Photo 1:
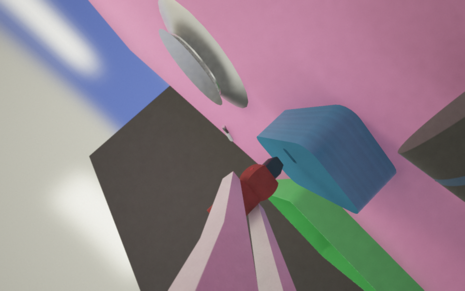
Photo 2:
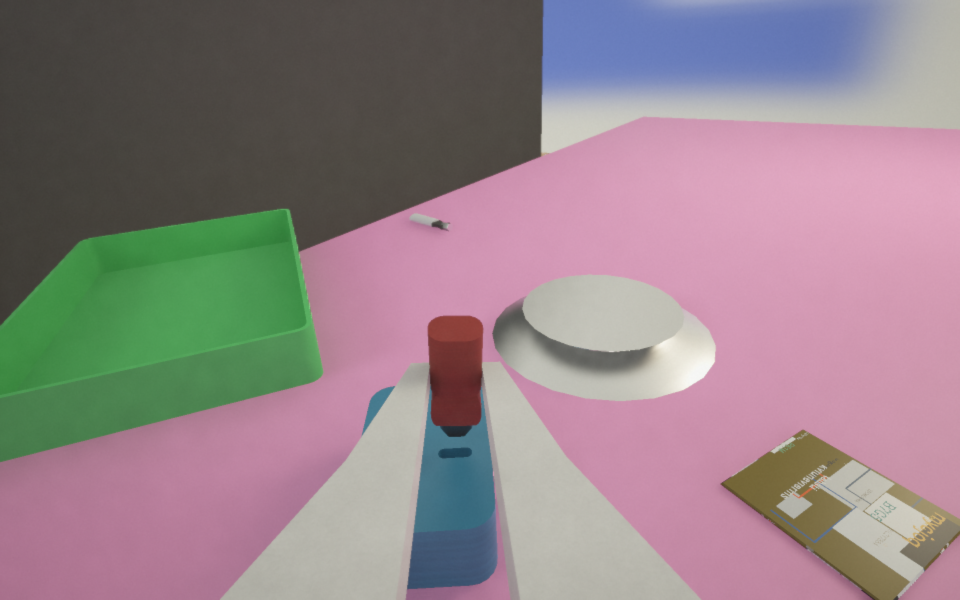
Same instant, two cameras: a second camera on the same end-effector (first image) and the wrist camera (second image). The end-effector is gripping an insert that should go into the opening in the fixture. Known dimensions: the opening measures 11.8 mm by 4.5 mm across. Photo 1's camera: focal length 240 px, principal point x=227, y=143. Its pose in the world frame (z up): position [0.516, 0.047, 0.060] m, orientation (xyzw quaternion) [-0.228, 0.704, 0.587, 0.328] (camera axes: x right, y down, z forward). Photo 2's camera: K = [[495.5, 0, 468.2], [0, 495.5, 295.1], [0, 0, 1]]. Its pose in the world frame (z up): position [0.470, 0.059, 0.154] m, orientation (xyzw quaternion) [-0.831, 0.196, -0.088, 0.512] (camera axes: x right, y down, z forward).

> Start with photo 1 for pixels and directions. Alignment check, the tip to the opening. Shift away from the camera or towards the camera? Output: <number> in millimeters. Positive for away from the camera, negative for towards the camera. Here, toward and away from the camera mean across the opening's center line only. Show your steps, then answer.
Photo 1: tip at x=279, y=161, opening at x=290, y=156
Photo 2: tip at x=456, y=434, opening at x=455, y=452
Let g be the gap along the axis, d the offset away from photo 1's camera, and s the offset downward in photo 1
s ≈ -2.1 mm
In photo 1 it looks 6.0 mm out along the axis: 0.97 g + 0.24 d = 6.0
In photo 2 it looks 6.2 mm out along the axis: 0.71 g + 0.66 d - 0.24 s = 6.2
Solving: g = 5.5 mm, d = 2.7 mm
Answer: -2.7
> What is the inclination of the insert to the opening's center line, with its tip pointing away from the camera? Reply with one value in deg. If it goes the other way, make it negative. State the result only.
9
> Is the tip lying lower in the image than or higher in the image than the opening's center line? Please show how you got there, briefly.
Tip at x=279, y=161, opening at x=290, y=156
Gap along the axis ≈ 5.5 mm
Pushed straight in, it lands at x=286, y=154
Its miss has a component of 3.8 px up in the image
Scale that way ≈ 1.83 px/mm
Offset = 3.8 / 1.83 = 2.1 mm
Answer: Higher
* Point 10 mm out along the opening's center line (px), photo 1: x=277, y=168
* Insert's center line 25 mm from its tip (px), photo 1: x=248, y=191
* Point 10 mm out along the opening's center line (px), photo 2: x=453, y=430
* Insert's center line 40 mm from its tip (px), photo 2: x=455, y=348
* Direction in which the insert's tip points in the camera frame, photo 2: [-0.01, 0.81, 0.59]
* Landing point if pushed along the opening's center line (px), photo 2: x=457, y=445
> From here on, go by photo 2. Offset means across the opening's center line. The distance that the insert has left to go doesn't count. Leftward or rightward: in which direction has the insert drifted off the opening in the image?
Rightward
